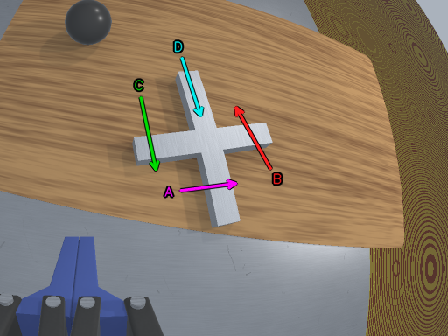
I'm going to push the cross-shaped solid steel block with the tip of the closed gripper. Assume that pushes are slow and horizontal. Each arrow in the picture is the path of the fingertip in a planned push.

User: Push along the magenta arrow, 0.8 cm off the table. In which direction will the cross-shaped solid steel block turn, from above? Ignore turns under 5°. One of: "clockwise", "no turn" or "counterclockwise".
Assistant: counterclockwise
